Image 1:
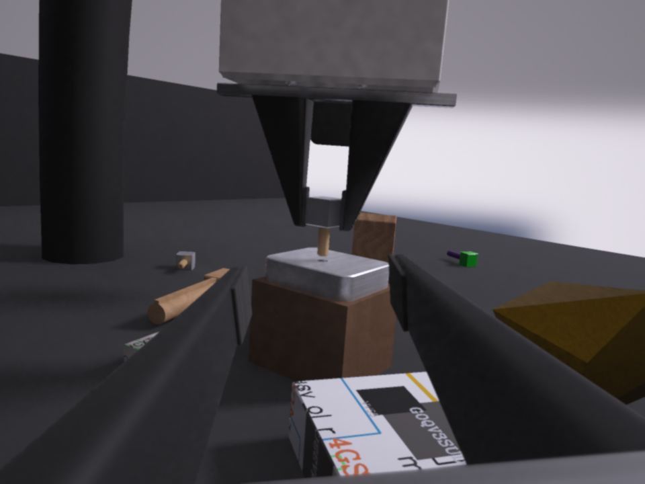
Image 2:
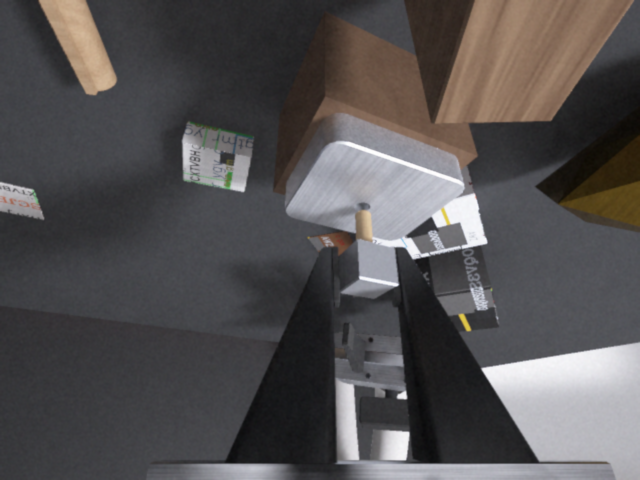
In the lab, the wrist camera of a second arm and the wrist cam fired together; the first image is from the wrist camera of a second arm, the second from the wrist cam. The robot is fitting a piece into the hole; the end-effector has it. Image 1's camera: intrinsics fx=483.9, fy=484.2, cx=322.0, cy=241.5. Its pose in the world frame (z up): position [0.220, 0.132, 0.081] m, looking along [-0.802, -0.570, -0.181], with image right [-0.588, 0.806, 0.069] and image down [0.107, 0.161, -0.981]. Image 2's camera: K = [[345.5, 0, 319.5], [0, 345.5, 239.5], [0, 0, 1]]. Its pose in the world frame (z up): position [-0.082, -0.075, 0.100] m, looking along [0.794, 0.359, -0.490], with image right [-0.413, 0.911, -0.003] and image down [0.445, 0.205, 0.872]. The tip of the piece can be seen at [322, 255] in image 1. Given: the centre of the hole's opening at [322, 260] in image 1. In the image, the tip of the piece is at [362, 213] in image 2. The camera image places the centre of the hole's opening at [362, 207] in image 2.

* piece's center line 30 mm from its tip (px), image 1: [326, 200]
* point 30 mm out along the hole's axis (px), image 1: [326, 205]
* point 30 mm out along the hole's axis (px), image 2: [367, 279]
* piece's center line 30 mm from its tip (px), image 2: [367, 286]
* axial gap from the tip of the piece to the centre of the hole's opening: 2.7 mm
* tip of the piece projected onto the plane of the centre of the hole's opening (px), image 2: [362, 207]
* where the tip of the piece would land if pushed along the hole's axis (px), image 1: [322, 260]
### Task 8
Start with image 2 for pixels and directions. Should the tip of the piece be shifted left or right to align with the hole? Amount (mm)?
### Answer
left, 0.1 mm
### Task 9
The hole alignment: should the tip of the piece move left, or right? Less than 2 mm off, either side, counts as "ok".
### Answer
ok
